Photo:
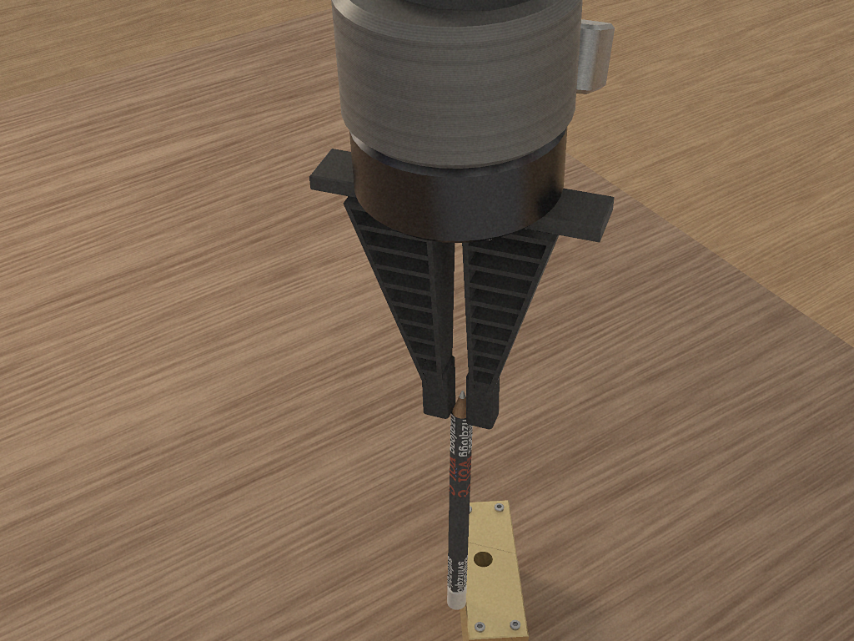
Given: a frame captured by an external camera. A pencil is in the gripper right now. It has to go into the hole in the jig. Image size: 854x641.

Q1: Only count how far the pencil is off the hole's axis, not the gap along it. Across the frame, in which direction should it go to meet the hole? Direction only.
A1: right
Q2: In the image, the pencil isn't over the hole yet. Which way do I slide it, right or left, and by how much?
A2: Right, 12 mm
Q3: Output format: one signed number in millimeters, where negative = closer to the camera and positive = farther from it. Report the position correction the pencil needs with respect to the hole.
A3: 26
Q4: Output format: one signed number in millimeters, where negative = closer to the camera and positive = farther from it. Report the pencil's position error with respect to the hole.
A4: -26
